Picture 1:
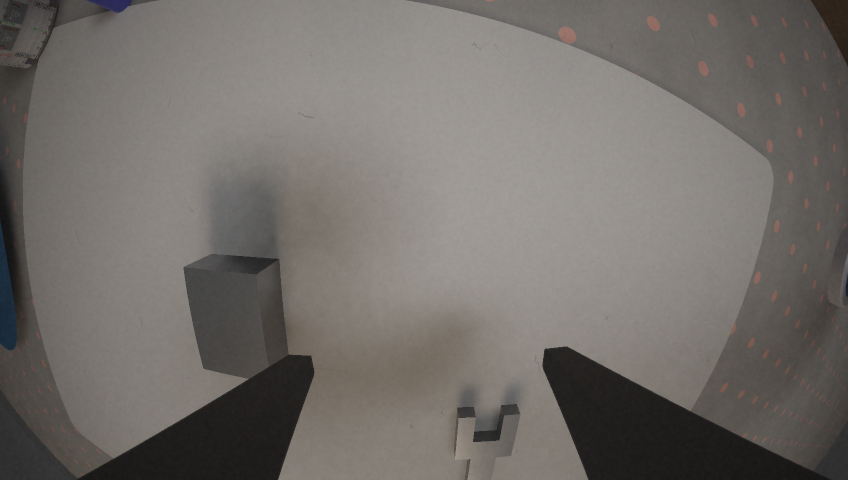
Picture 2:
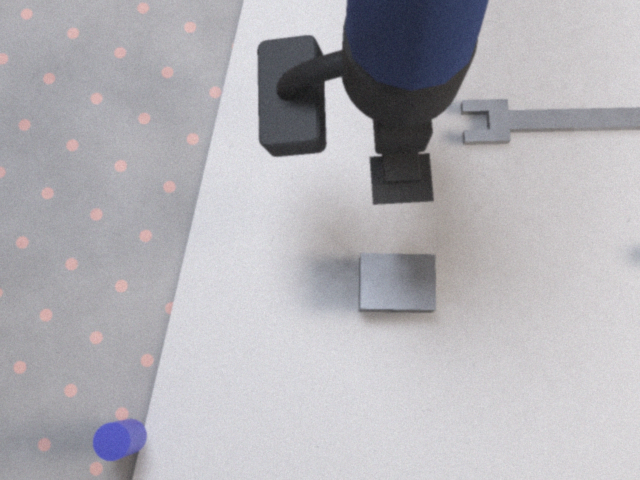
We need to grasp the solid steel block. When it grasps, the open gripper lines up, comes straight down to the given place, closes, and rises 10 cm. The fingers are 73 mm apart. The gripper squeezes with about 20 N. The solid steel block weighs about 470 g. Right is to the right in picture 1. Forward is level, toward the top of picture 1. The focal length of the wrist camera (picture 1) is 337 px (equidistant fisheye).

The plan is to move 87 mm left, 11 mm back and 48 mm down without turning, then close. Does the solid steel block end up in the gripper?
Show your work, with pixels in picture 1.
Open fingertips: [193, 315] and [316, 322]
Their height above the table: 14 mm
Way in: clear.
The fingers overlap it by 11 mm from their tips.
Width at the pads: 41 mm
Once gripped, the pads press on it head-on.
Weight: about 470 g
Center of mass: [237, 316], 1 mm horizontally from the middle of where it's gripped
The pads can hold that.
Answer: Yes.

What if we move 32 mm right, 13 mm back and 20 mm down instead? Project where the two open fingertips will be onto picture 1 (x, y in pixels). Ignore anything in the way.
[415, 366] and [594, 351]

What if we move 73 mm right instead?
[543, 362] and [703, 333]

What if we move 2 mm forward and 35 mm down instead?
[337, 313] and [516, 308]

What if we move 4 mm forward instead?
[311, 353] and [545, 346]

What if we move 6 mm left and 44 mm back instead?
[316, 453] and [507, 452]

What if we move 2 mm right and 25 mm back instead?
[329, 422] and [536, 415]

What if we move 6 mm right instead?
[331, 365] and [561, 355]
